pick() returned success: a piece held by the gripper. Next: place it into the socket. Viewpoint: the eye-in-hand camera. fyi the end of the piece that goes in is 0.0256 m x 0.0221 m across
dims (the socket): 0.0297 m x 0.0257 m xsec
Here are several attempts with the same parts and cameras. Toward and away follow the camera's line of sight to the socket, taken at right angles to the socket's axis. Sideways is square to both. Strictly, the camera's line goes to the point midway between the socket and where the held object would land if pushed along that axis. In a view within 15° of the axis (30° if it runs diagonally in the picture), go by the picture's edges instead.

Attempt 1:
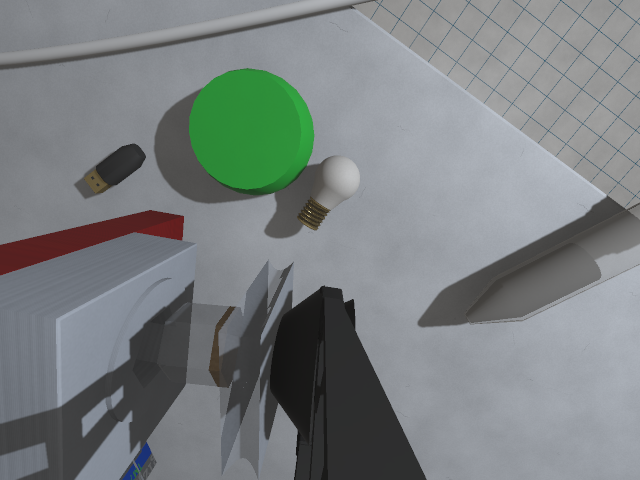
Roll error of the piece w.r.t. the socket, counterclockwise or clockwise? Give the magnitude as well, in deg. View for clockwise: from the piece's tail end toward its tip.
counterclockwise, 3°
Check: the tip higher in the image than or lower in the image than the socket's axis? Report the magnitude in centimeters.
higher, 0.3 cm
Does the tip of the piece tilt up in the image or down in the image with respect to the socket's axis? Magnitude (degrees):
down, 4°
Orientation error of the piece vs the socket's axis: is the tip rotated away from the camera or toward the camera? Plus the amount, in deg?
away, 3°
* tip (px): [176, 340]
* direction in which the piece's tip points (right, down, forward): [-1.00, -0.08, 0.05]

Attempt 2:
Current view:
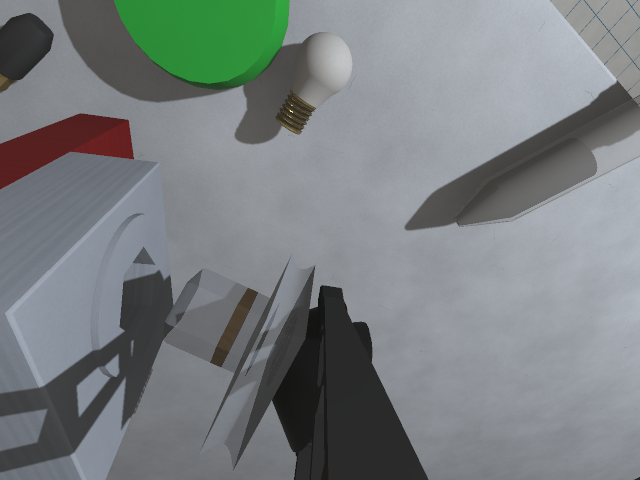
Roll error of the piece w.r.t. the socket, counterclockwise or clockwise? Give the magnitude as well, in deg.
clockwise, 15°
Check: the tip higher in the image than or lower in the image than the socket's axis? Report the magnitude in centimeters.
lower, 0.2 cm
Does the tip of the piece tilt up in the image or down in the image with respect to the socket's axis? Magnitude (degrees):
up, 21°
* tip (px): [183, 302]
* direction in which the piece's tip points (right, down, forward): [-0.90, -0.44, -0.08]

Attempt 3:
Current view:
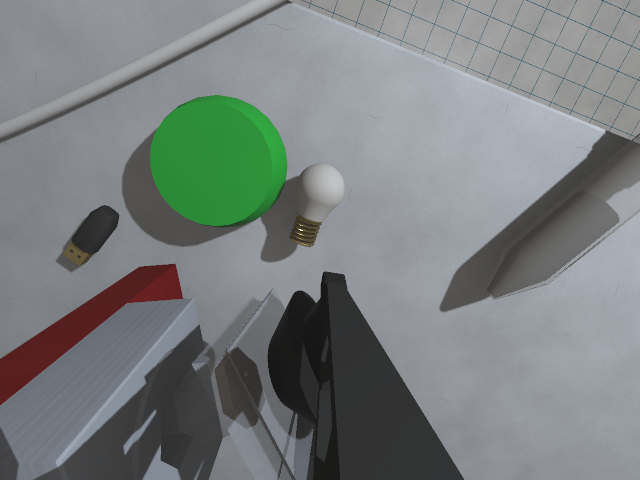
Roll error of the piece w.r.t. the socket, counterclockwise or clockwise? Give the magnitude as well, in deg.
clockwise, 9°
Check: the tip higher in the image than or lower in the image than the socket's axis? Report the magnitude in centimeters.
higher, 0.5 cm
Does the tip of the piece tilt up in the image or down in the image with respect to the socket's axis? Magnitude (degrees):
down, 15°
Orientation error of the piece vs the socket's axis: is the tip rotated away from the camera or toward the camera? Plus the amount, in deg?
away, 15°
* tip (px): [196, 404]
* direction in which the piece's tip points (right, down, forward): [-0.90, 0.42, 0.13]

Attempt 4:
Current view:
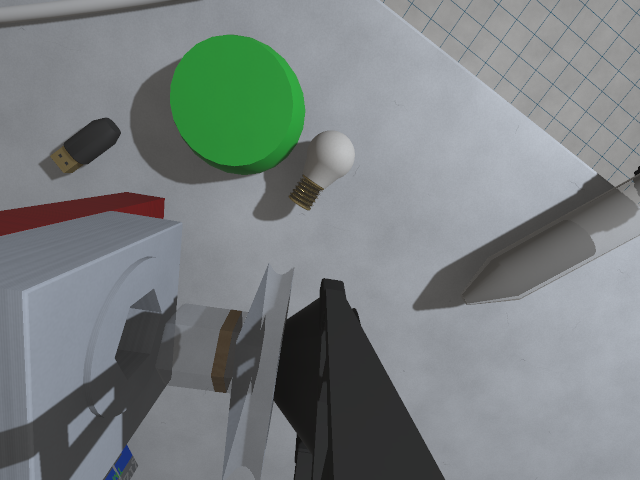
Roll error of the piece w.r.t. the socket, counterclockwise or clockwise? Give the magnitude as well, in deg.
counterclockwise, 3°
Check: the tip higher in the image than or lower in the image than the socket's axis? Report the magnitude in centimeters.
lower, 0.2 cm
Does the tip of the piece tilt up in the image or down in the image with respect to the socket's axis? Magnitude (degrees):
0°
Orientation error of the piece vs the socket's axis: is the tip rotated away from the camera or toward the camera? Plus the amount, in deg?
0°
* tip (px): [172, 342]
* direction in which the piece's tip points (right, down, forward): [-0.99, -0.15, -0.05]

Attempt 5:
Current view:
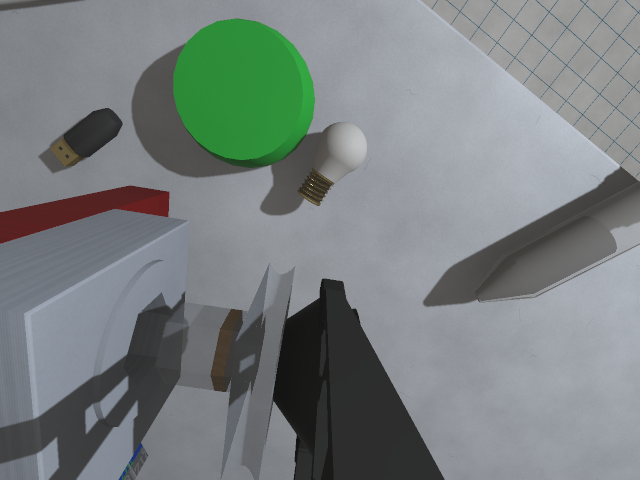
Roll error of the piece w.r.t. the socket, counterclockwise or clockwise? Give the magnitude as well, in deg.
0°
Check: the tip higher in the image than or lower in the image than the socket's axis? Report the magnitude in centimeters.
0.0 cm
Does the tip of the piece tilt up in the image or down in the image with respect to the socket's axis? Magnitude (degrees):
0°
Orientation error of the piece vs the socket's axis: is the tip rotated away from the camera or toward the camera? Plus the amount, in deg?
0°
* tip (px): [173, 341]
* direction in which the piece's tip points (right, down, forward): [-0.99, -0.16, -0.04]

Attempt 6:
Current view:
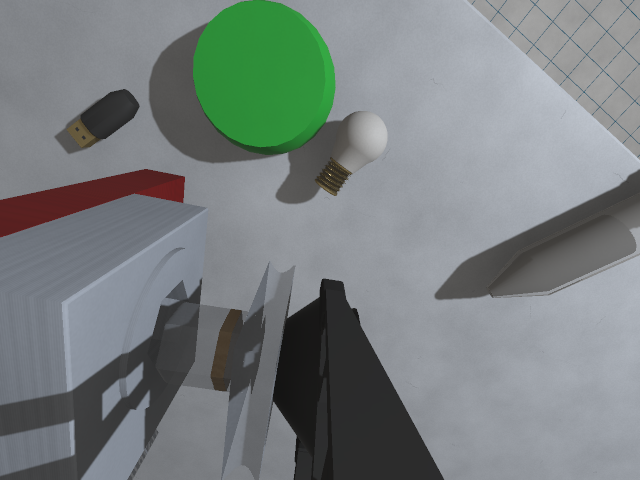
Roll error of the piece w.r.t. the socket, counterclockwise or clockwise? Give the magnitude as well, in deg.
0°
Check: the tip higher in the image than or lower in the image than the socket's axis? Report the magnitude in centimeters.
lower, 0.5 cm
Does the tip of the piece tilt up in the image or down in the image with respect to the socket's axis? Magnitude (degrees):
down, 2°
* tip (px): [173, 341]
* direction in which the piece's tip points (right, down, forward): [-0.99, -0.16, -0.04]

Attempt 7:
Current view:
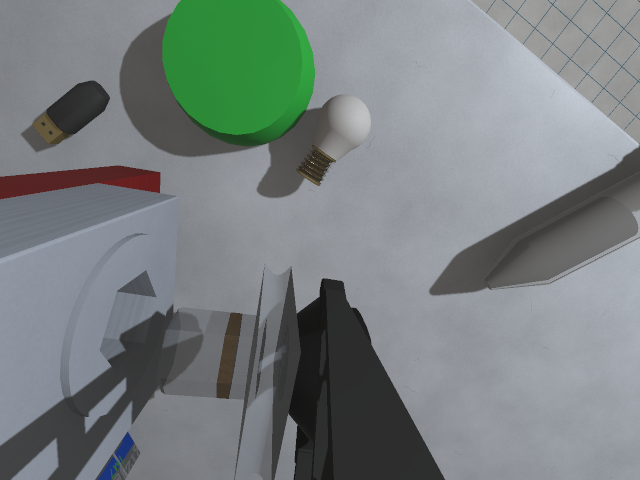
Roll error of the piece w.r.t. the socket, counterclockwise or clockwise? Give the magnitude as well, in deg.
0°
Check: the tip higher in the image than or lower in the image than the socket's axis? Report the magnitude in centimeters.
lower, 0.7 cm
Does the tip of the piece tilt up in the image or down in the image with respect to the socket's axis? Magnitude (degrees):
down, 3°
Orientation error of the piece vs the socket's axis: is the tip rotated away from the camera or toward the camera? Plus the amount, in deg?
toward, 7°
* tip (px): [169, 349]
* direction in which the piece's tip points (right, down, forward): [-0.97, -0.15, -0.17]

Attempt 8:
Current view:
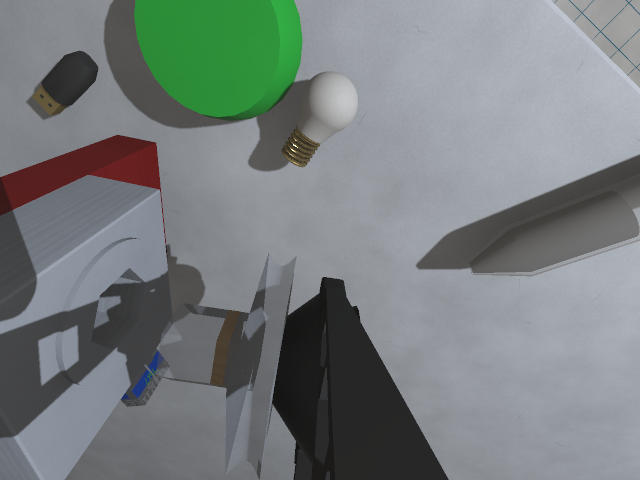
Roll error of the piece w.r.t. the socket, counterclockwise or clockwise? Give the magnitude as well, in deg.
0°
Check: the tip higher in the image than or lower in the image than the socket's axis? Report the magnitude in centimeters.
lower, 0.7 cm
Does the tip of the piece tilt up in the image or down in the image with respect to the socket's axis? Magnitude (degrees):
down, 4°
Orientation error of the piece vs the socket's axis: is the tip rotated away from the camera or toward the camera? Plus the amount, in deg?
toward, 3°
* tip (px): [173, 341]
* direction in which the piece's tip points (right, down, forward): [-0.99, -0.16, -0.04]
